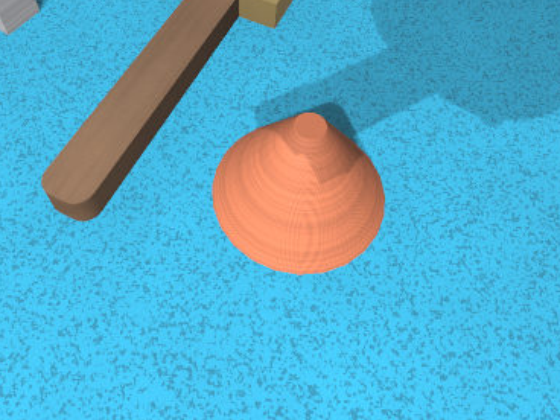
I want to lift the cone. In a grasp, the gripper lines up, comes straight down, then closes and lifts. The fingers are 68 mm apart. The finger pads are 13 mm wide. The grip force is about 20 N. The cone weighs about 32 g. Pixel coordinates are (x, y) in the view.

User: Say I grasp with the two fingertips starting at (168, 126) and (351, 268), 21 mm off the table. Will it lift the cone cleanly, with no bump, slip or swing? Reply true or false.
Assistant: false
